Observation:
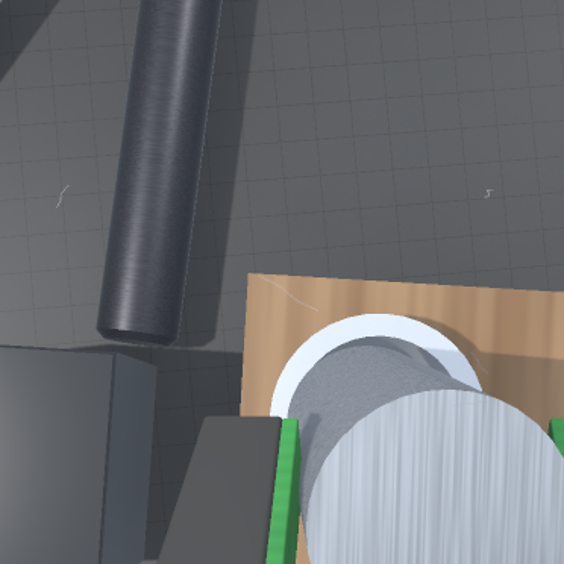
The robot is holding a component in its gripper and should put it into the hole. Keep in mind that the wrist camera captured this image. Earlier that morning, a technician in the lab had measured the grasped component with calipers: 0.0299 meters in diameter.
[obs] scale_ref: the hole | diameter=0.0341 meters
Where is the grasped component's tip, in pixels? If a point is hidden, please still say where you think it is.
[366, 425]

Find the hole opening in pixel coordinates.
[378, 421]

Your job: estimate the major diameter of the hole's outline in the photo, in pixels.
172 px

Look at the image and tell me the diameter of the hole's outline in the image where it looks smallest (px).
170 px

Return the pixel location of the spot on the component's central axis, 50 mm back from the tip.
[403, 473]

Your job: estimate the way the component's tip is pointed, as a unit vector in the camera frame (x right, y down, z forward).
[-0.13, -0.11, 0.99]

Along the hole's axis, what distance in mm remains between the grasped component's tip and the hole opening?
Unclear from nearly end-on: roughly 0 to 20 mm. A side view would settle it.

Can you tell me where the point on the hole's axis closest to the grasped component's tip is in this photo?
[381, 421]

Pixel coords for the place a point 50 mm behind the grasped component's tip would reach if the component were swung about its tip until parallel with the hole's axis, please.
[377, 423]

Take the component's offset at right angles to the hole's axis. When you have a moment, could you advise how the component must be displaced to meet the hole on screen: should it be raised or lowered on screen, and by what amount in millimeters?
Raised, 0.8 mm

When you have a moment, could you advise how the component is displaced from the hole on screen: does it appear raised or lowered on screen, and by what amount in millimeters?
Lowered, 0.8 mm

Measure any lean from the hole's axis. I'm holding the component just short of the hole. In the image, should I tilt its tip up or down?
Down

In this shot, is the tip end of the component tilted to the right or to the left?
It's tilted to the left.

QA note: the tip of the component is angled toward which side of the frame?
Left
